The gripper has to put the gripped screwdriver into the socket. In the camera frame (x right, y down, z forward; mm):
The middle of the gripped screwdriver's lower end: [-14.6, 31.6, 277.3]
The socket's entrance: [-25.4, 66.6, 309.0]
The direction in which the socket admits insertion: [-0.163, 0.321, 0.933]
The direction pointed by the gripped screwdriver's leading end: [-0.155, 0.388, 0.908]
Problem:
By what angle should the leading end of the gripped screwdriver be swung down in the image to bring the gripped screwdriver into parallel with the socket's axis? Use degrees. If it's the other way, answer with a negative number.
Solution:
-4
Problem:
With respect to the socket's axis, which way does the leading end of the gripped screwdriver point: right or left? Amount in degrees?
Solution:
0°
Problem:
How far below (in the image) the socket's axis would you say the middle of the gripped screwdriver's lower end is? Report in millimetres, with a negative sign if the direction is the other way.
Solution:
-22.8
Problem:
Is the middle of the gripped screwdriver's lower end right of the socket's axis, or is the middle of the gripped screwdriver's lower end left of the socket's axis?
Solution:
Right
